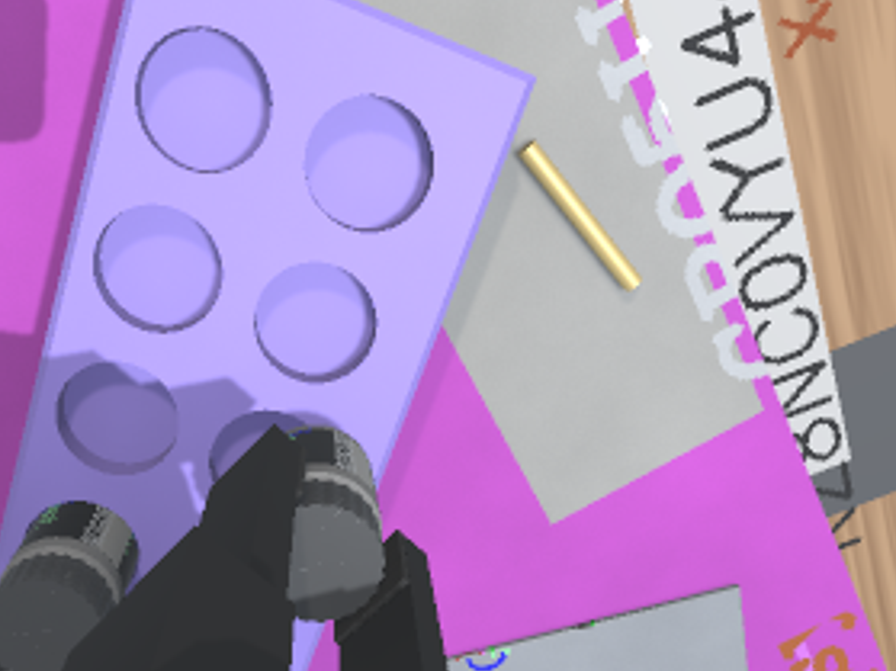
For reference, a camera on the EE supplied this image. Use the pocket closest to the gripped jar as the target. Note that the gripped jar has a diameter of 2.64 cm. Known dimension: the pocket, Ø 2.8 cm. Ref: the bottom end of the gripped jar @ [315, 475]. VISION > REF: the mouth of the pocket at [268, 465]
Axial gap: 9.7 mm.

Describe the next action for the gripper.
Shift the gripped jar 11.1 mm left and 1.6 mm farther from the camera. Then guide it straight in.
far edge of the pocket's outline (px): [267, 517]
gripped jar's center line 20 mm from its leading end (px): [316, 510]
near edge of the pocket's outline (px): [269, 410]
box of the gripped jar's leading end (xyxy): [267, 430, 362, 518]
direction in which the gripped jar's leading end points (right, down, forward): [-0.09, -0.39, 0.92]
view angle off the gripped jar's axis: 21.9 deg
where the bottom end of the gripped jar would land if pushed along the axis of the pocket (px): [314, 460]
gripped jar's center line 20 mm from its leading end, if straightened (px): [316, 510]
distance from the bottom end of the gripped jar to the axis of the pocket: 11.3 mm
